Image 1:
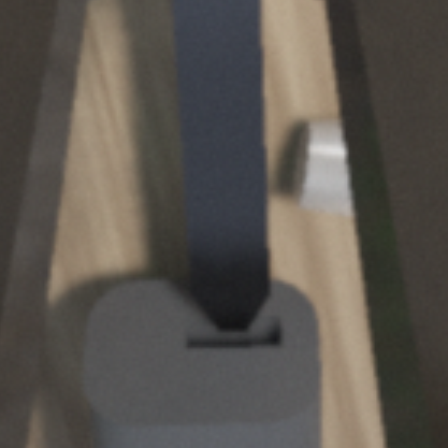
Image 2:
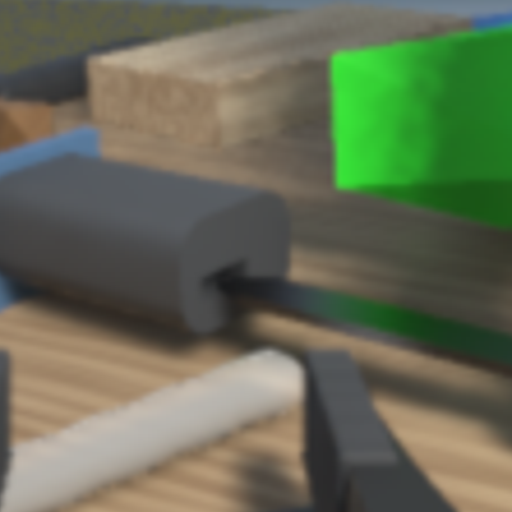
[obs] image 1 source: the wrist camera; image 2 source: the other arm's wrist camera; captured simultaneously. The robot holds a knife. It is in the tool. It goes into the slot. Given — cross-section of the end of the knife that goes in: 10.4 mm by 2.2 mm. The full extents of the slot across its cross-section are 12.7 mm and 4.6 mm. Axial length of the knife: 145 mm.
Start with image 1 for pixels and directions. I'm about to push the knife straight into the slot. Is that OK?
Yes. It's lined up and straight, so push it straight in.
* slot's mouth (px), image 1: (233, 332)
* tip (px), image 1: (233, 327)
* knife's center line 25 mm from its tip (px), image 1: (226, 196)
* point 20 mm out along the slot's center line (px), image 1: (228, 227)
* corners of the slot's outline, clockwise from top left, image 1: (185, 318), (280, 315), (282, 346), (184, 348)
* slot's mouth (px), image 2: (224, 280)
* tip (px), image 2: (224, 283)
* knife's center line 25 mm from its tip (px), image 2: (341, 312)
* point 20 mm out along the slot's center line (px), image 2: (316, 303)
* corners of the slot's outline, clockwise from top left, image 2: (199, 278), (246, 257), (247, 281), (201, 303)
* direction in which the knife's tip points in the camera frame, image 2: [-0.74, -0.16, 0.66]
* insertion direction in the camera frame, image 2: [-0.74, -0.16, 0.66]
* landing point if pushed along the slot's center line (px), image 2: (224, 283)
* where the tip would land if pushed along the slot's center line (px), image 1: (233, 328)
